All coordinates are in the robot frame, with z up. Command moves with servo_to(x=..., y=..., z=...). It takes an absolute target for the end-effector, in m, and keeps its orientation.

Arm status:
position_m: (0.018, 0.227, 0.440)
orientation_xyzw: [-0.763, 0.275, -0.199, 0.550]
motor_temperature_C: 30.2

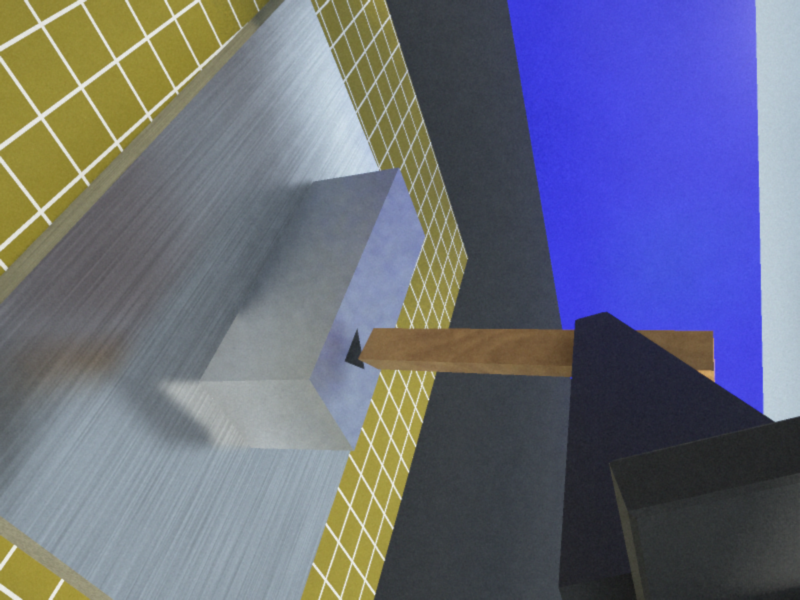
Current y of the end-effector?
0.227 m
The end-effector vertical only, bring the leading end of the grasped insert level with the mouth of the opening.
servo_to(x=0.018, y=0.227, z=0.436)
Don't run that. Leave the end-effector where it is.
servo_to(x=0.018, y=0.227, z=0.440)
